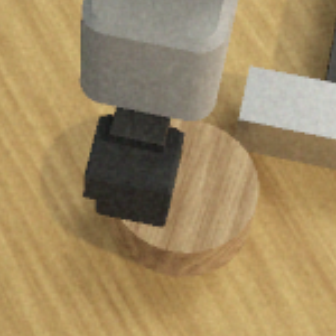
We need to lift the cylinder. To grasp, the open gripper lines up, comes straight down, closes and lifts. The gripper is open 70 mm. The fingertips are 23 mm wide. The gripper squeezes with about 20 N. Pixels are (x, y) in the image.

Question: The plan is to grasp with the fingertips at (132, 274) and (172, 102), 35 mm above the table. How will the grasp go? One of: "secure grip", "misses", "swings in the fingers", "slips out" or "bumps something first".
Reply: misses
